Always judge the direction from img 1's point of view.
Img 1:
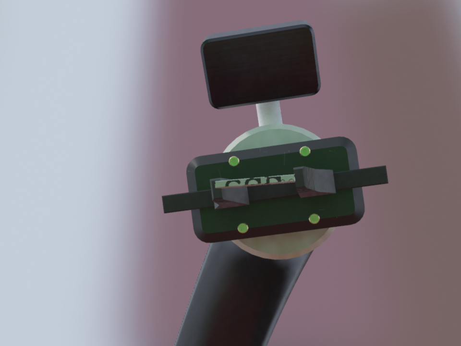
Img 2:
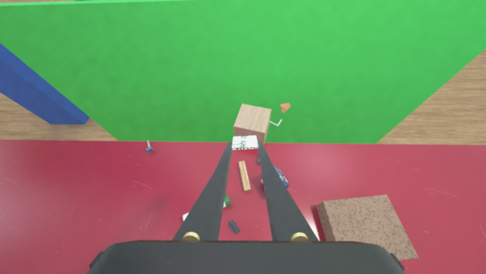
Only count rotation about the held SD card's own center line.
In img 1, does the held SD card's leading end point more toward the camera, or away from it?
Toward

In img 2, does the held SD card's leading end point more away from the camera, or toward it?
Away

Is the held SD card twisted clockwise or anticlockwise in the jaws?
Clockwise

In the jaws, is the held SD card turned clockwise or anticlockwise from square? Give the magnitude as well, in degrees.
3 degrees clockwise
